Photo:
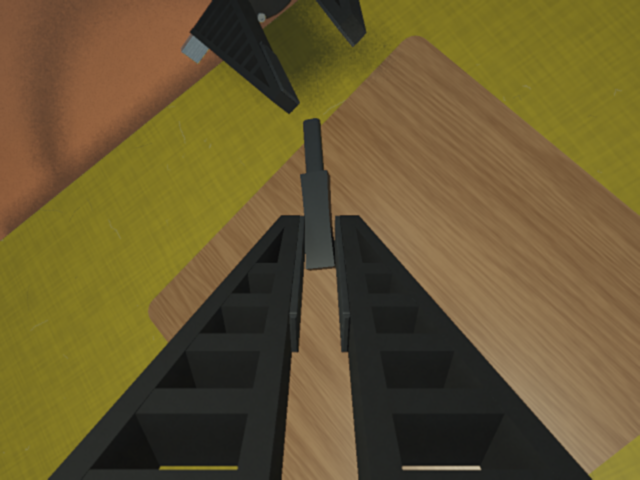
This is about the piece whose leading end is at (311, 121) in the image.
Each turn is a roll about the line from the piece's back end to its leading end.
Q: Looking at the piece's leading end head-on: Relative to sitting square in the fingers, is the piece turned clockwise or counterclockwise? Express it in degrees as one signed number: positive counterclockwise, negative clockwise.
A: -13
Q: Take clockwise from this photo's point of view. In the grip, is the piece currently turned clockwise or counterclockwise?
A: counterclockwise
